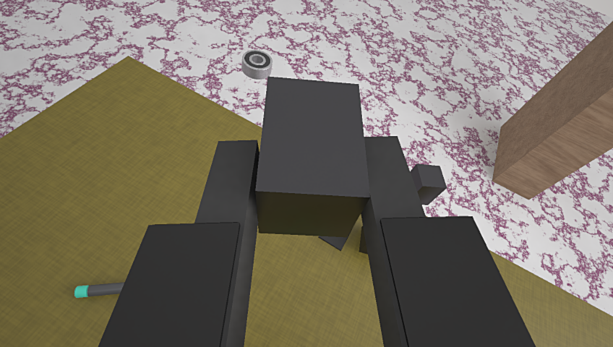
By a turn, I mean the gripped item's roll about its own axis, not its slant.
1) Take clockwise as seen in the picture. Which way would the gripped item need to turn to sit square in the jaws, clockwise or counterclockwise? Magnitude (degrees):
7° counterclockwise
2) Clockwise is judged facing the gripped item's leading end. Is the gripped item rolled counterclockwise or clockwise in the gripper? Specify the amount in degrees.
7° counterclockwise
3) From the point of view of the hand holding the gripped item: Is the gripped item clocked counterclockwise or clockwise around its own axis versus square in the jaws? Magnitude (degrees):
7° clockwise
